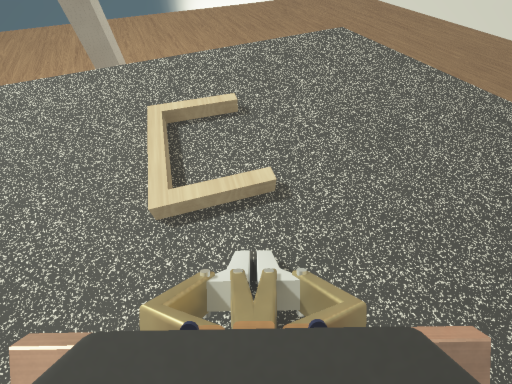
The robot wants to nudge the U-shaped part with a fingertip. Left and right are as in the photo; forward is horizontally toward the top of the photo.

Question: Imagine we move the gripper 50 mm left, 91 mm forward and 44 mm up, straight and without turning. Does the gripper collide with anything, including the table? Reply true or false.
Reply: false

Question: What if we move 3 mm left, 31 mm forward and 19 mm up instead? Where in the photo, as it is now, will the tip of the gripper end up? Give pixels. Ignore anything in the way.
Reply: [249, 205]

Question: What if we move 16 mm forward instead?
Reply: [253, 238]
